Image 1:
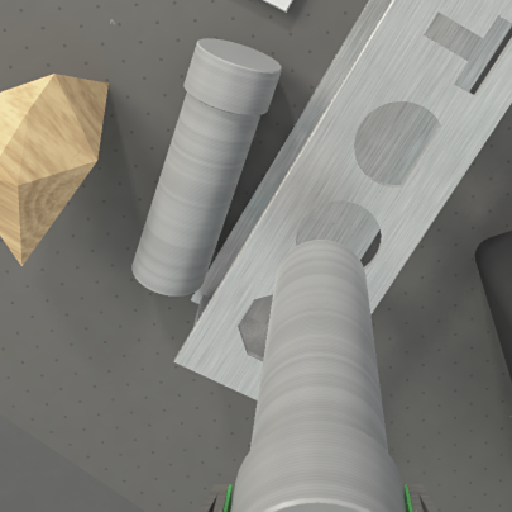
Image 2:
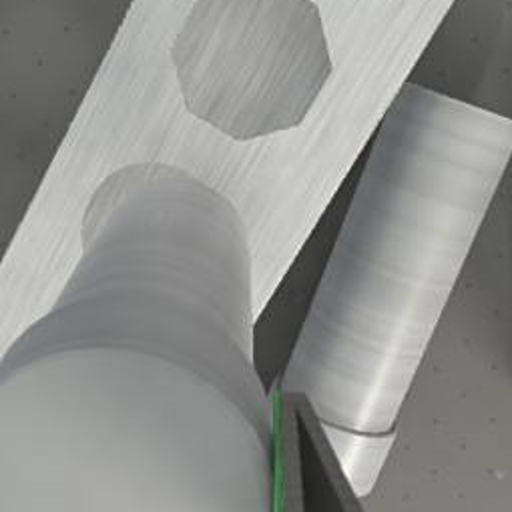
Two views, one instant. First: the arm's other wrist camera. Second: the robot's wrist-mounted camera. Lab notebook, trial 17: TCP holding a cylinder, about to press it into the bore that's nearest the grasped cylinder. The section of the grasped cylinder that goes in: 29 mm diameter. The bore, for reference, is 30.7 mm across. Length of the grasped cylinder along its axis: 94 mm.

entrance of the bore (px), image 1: (338, 240)
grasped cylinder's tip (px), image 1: (320, 282)
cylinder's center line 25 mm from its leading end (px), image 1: (320, 330)
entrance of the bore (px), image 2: (152, 235)
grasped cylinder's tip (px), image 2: (174, 254)
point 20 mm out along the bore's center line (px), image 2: (137, 255)
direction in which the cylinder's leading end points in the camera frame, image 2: [0.03, -0.37, 0.93]
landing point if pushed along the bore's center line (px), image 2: (187, 230)
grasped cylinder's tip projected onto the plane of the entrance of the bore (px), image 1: (318, 243)
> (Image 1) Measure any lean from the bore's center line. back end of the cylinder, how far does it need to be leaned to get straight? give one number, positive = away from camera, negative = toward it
+3.1°
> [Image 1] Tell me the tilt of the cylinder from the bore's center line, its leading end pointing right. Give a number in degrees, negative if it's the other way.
2.4
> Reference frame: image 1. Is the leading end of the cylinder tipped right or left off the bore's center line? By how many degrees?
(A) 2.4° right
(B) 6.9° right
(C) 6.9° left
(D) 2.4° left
A
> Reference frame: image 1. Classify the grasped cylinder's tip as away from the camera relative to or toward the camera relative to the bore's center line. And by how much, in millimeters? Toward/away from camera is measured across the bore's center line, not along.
0.3 mm away
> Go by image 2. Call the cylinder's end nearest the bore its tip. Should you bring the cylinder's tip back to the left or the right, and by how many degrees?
The right, 2.7°
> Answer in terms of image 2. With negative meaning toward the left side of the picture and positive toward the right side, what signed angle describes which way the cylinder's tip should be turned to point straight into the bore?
+2.7°
